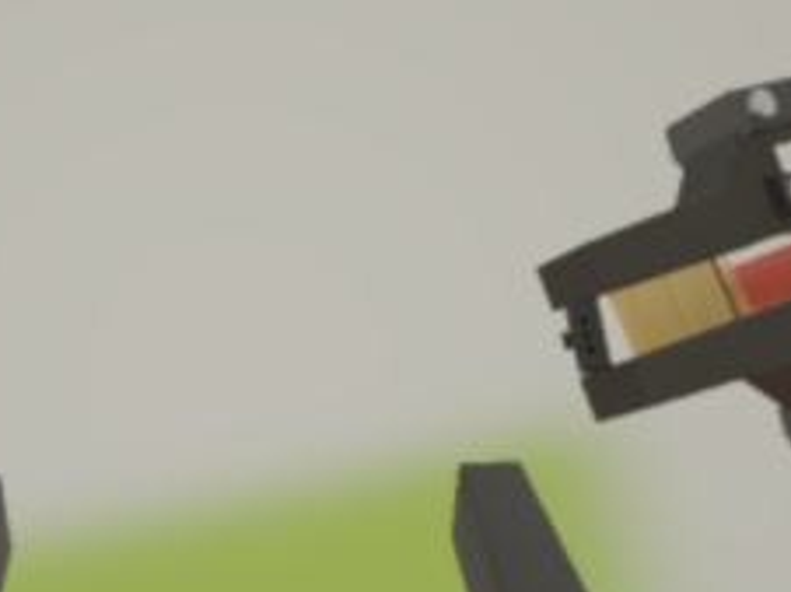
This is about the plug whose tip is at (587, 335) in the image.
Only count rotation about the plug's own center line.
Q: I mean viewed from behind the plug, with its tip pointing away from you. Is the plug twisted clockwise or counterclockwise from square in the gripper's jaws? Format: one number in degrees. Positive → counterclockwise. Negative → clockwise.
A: 9
